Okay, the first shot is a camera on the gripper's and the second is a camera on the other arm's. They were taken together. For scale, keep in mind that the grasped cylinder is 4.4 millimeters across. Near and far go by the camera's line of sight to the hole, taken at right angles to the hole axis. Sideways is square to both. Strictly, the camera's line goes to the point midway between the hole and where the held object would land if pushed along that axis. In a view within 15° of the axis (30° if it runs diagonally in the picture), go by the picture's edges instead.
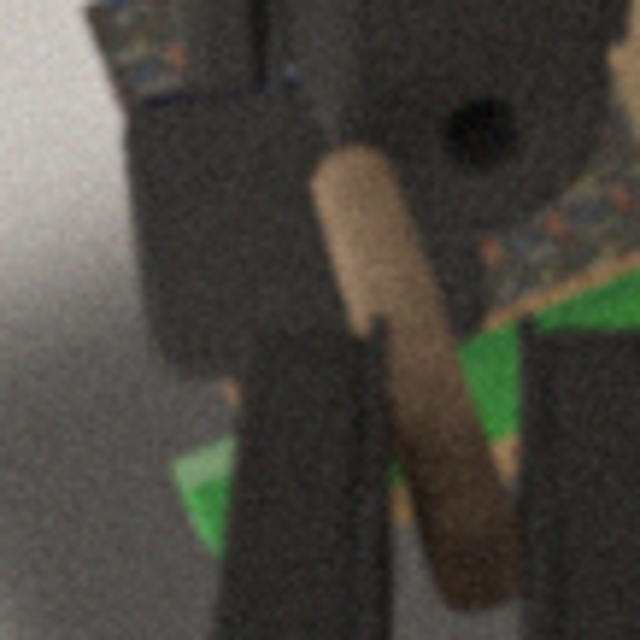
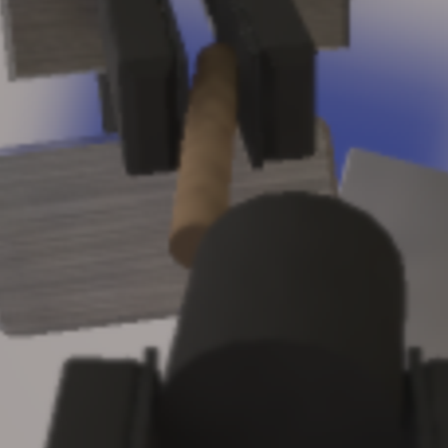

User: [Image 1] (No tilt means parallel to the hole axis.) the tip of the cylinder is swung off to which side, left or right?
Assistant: right
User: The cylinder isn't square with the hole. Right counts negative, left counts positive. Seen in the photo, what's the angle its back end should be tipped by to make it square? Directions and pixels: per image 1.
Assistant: -5.0°
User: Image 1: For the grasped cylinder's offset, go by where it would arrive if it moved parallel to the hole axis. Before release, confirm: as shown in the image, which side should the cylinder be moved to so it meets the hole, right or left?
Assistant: Right
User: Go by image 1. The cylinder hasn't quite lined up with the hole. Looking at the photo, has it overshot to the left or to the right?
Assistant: It has overshot to the left.
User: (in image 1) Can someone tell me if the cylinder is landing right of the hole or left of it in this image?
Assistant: It's landing left of it.
